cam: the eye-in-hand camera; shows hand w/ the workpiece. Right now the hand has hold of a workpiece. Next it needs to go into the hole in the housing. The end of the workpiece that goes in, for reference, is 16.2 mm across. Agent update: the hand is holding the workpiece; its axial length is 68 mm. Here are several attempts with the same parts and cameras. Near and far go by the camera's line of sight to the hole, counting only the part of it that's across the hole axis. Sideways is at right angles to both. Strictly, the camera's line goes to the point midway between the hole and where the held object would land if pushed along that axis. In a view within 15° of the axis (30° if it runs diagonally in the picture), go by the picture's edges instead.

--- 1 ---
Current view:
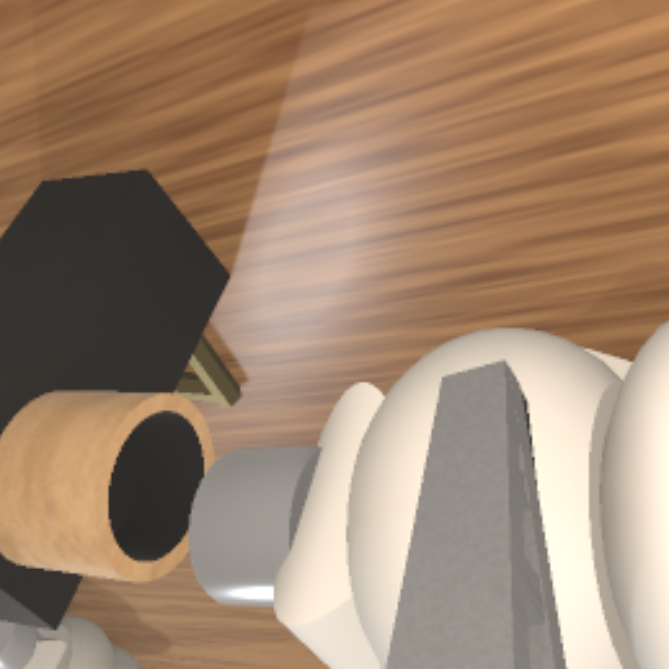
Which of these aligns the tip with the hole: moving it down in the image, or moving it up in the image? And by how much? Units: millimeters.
up, 4 mm
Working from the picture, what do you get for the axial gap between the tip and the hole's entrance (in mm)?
9 mm

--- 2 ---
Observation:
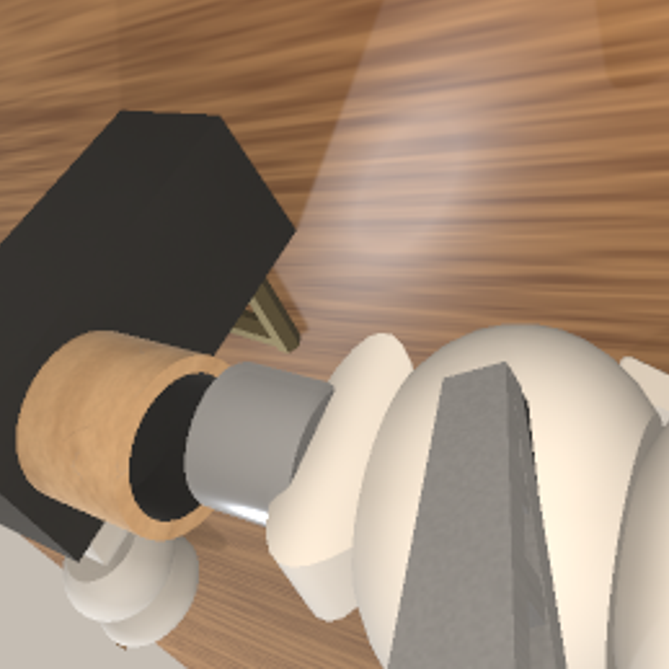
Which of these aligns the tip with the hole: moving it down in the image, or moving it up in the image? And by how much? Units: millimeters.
down, 3 mm
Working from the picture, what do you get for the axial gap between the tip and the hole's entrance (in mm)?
4 mm

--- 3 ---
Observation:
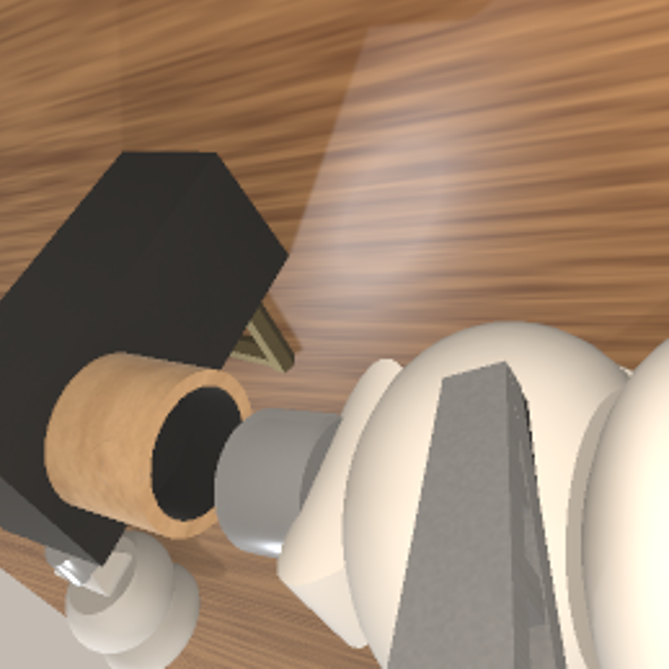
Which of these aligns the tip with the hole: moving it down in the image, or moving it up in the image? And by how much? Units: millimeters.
up, 1 mm
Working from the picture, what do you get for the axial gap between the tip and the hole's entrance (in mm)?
12 mm

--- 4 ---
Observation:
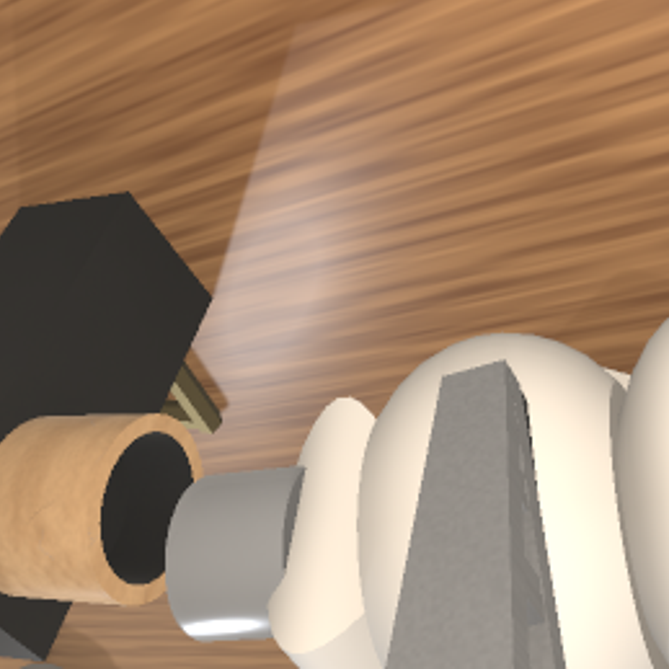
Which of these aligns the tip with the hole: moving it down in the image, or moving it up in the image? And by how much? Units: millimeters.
up, 5 mm
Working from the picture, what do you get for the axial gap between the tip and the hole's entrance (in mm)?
11 mm

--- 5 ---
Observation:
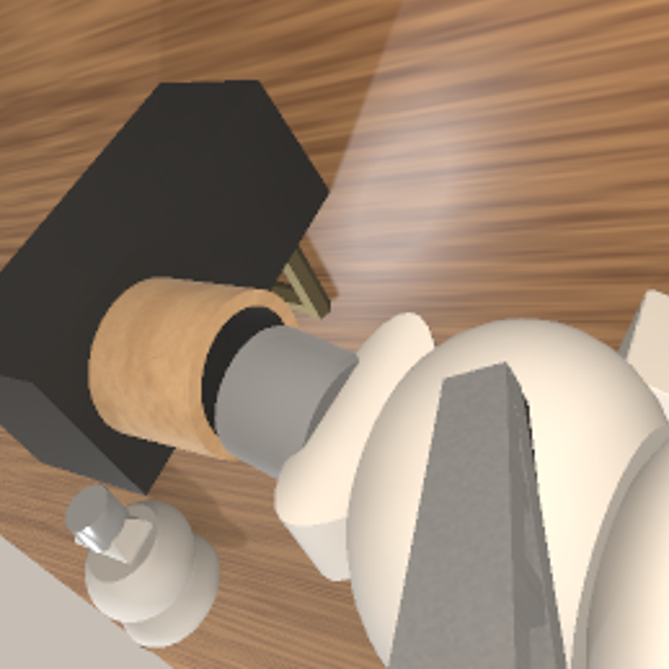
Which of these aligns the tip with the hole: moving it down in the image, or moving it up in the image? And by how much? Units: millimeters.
up, 1 mm
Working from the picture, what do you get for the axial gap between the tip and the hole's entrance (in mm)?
3 mm

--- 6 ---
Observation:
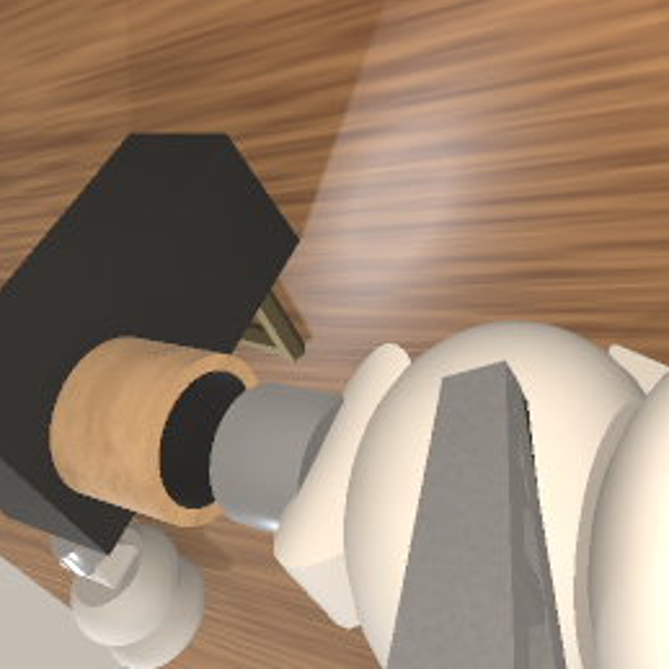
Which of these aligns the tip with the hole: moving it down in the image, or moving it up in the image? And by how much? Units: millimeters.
0 mm
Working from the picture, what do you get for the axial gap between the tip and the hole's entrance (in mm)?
8 mm
